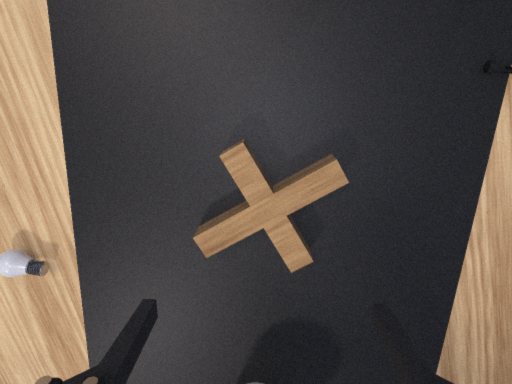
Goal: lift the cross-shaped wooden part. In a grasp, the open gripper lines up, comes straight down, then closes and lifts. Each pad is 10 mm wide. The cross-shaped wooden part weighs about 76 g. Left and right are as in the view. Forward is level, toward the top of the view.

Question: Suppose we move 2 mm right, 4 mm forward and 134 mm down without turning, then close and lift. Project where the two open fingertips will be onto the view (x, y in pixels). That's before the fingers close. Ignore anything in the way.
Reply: (208, 206) and (326, 207)

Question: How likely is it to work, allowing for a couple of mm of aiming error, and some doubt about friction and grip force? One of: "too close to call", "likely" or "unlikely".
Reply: likely
